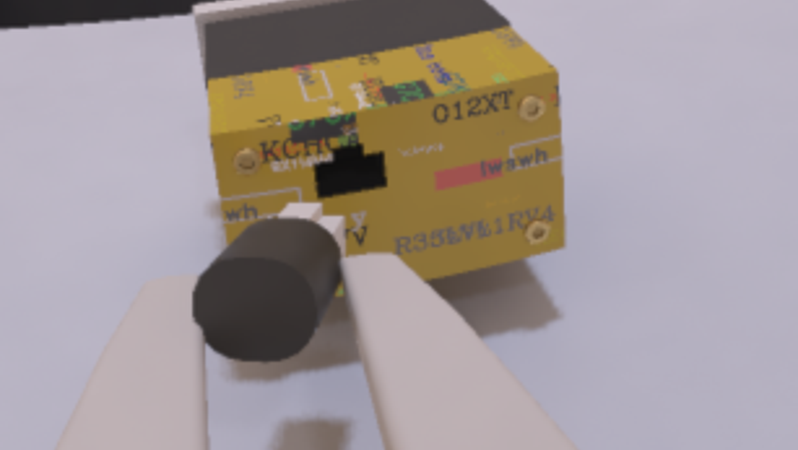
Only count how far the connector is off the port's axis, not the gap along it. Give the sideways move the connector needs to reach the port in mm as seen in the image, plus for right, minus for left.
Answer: +9 mm

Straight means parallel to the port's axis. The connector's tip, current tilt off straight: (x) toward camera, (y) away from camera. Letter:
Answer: y

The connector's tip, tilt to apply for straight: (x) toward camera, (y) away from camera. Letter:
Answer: x

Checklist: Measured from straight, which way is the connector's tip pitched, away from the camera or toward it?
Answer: The tip is pitched 16.7° away from the camera.

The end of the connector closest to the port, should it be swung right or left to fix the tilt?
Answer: It should be swung left.

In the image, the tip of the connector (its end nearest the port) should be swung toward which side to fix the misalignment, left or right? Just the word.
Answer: left
